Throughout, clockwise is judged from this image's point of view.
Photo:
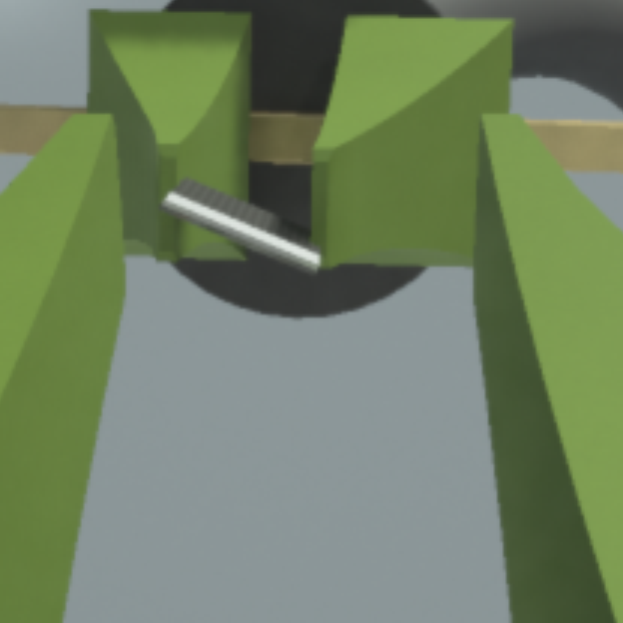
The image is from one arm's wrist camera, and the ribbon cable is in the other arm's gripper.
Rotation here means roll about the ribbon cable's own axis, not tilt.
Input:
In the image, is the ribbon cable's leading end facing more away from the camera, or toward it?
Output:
toward

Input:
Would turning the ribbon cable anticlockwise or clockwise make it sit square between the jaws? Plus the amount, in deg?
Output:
22 degrees anticlockwise
